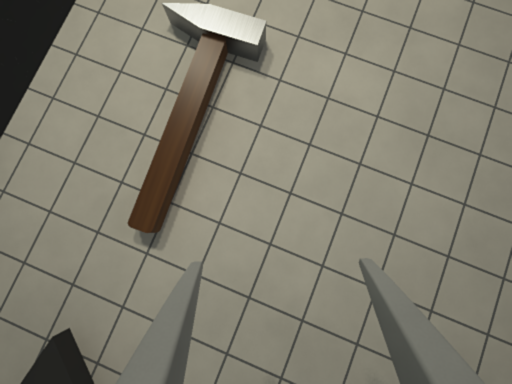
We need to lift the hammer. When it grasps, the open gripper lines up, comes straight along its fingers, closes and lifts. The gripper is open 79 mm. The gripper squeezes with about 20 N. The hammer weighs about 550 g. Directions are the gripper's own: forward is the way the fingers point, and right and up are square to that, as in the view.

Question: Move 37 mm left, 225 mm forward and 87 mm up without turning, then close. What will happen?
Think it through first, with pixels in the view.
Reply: Open fingertips: (192, 42) and (267, 40)
Their height above the table: 11 mm
Way in: clear.
The fingers overlap it by 22 mm from their tips.
Width at the pads: 67 mm
Once gripped, the pads press on it about 25° from head-on.
Weight: about 550 g
Center of mass: (218, 41)
The pads can hold that.
Answer: It's held firmly, and lifts cleanly.

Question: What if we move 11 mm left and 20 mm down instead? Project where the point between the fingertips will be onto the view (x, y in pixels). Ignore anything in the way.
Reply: (259, 288)

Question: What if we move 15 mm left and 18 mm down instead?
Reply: (251, 285)

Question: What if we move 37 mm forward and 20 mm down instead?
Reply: (275, 241)

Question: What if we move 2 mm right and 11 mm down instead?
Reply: (284, 276)

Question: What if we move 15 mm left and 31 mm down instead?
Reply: (252, 301)

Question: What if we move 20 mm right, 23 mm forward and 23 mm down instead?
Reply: (309, 259)

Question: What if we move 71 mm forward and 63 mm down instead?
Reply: (272, 250)

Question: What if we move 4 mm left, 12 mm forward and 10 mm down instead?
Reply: (271, 258)
